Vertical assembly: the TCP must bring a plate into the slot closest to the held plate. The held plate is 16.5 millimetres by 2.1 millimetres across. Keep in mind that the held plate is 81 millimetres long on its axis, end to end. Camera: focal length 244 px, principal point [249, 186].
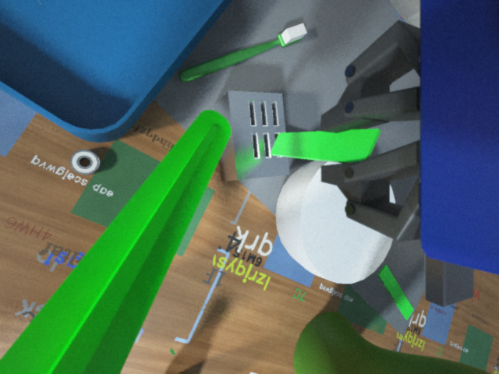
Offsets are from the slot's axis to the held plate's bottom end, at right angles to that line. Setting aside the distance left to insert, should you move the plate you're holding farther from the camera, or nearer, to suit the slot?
Nearer
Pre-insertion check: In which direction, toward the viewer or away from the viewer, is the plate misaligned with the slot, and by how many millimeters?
Away from the viewer, 1.8 mm
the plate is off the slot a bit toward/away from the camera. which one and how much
away, 1.8 mm
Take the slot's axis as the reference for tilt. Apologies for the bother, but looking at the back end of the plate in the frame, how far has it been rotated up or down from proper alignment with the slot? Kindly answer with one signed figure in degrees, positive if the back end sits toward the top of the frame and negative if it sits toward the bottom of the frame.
-10°
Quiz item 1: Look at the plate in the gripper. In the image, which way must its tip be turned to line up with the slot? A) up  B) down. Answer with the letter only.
B
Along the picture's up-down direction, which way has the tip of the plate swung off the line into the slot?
Upward
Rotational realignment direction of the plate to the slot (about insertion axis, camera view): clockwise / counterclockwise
counterclockwise
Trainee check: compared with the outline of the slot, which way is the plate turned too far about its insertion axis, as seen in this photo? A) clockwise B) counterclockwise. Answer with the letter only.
A
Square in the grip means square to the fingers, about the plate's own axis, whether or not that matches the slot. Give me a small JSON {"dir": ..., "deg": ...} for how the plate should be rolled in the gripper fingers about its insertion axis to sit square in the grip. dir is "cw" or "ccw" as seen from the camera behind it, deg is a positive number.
{"dir": "ccw", "deg": 22}
